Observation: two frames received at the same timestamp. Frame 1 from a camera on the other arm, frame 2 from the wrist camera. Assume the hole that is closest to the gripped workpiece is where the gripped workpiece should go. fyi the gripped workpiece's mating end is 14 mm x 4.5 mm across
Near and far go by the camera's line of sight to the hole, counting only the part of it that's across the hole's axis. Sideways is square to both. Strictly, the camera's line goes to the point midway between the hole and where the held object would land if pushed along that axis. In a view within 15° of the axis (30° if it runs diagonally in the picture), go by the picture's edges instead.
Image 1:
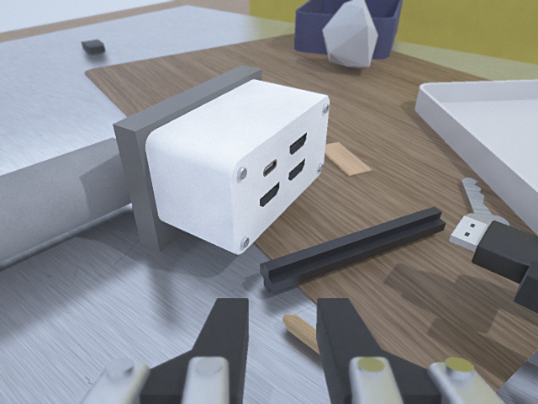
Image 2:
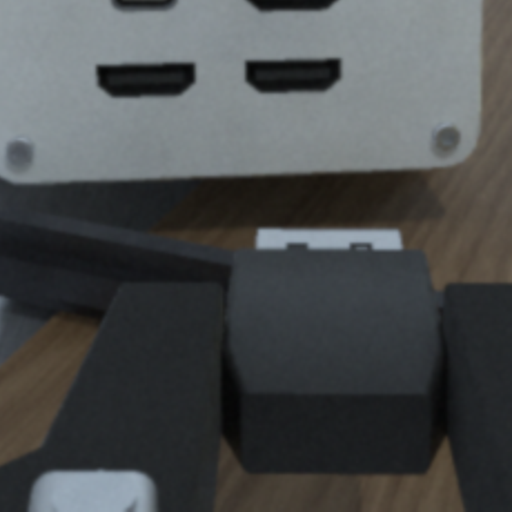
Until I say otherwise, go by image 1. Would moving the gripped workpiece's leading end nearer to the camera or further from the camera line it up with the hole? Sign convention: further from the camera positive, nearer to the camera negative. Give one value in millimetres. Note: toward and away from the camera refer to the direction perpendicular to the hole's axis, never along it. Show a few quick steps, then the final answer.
Image 1: tip at [455, 229], hole at [296, 170]
Image 2: tip at [328, 250], hole at [293, 76]
Let g be the gap along the axis, d the offset away from image 1's camera, and s the offset downward in image 1
s ≈ 2.9 mm
In image 1 it looks 60.2 mm out along the axis: 0.92 g + 0.39 d = 60.2
In image 2 it looks 17.3 mm out along the axis: 0.27 g + 0.82 d + 0.5 s = 17.3
Solving: g = 66.5 mm, d = -2.6 mm
So: 2.6
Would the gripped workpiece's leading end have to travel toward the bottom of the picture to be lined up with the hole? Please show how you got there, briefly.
Tip at [455, 229], hole at [296, 170]
Gap along the axis ≈ 66.7 mm
Pushed straight in, it lands at [292, 176]
Its miss has a component of 6.9 px toward the bottom of the picture
Scale that way ≈ 2.34 px/mm
Offset = 6.9 / 2.34 = 2.9 mm
So: no
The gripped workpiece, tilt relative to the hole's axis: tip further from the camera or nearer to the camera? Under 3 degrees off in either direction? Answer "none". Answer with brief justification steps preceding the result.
If it were straight, the gripped workpiece would be seen about 89° from end-on
It's seen about 84° from end-on
Its rear end leans 89 - 84 = 5° nearer to the camera, so its tip points further from the camera
So: further
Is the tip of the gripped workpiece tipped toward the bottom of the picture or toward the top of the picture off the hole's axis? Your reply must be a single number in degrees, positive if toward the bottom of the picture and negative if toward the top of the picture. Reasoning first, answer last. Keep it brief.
Tip at [455, 229]
20 mm back along its center line: [516, 254]
If it were straight, that would be at [518, 250]
The difference has a component of 4.7 px toward the bottom of the picture
At about 3.02 px/mm, that's 4.7 / 3.02 = 1.6 mm
Its rear end leans asin(1.6 / 20) = 5° that way, so its tip points toward the top of the picture
So: -5
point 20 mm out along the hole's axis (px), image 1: [339, 184]
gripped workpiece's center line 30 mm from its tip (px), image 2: [334, 402]
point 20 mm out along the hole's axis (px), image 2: [310, 112]
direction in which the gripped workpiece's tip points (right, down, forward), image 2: [0.01, -0.18, 0.98]
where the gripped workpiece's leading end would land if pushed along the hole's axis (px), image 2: [265, 81]
